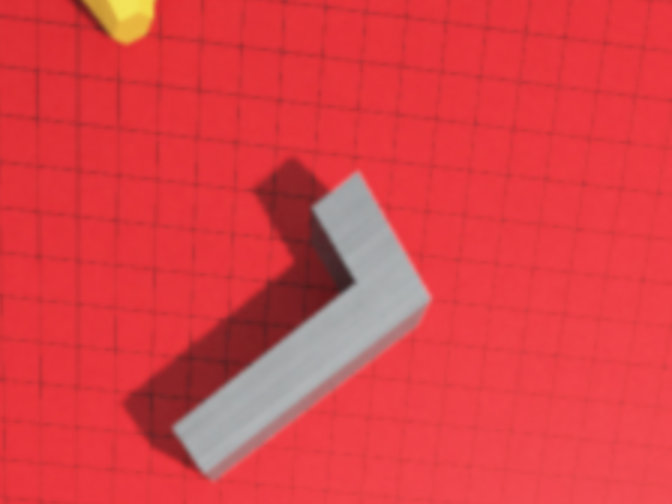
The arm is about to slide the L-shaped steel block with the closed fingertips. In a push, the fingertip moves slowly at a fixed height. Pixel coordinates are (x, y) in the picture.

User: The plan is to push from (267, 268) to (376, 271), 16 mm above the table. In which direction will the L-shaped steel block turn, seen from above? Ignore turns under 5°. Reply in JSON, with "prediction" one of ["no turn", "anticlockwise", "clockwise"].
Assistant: {"prediction": "clockwise"}
